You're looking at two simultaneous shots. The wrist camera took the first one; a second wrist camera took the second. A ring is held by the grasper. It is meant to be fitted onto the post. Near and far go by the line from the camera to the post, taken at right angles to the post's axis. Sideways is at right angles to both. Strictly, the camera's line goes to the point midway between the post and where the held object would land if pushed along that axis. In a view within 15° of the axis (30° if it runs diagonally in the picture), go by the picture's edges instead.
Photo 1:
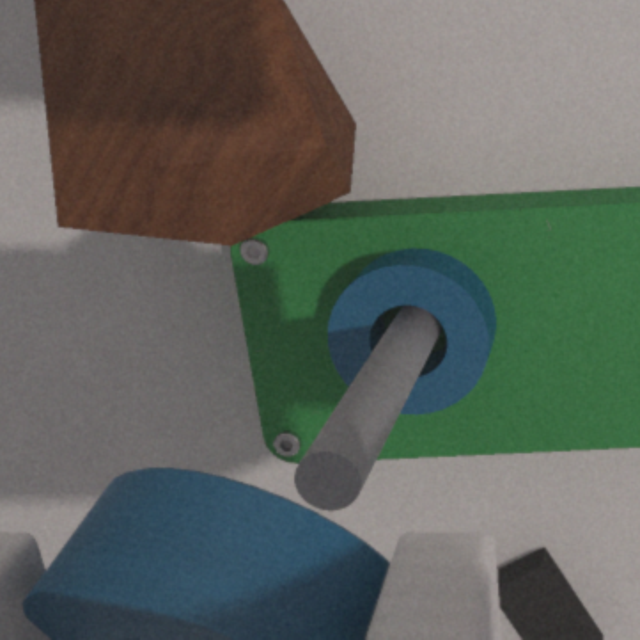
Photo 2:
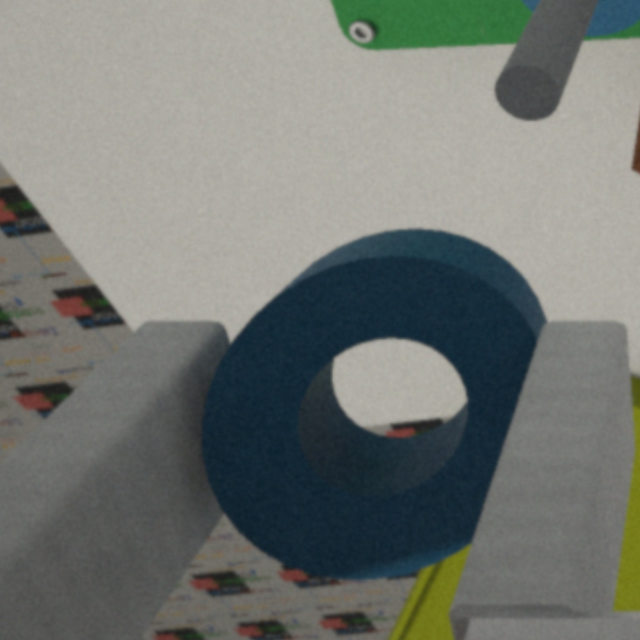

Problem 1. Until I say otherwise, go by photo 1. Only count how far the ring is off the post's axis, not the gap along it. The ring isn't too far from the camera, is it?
No, it isn't.
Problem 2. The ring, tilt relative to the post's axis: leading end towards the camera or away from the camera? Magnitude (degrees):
towards, 30°
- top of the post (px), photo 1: (327, 481)
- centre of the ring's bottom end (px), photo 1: (265, 558)
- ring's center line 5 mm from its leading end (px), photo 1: (236, 612)
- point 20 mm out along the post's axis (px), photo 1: (270, 581)
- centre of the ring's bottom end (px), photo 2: (407, 368)
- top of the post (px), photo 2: (527, 93)
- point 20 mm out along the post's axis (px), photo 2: (485, 185)
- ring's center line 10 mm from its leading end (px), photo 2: (386, 414)
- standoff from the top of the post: 34 mm
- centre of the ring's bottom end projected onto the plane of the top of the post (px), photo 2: (495, 172)
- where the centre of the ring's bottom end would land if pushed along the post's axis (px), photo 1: (367, 389)
